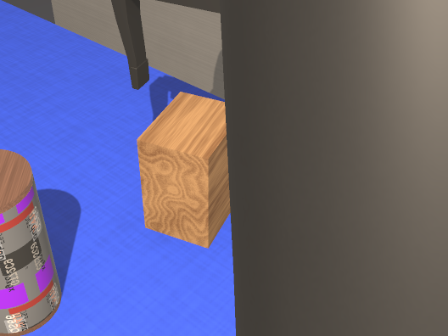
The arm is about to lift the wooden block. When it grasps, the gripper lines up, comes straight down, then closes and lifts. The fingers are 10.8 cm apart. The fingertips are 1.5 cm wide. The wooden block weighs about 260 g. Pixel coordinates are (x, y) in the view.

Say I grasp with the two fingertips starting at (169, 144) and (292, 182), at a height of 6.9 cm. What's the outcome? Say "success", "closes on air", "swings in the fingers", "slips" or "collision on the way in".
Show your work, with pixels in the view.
Way in: a finger hits the wooden block at (157, 123).
Answer: collision on the way in
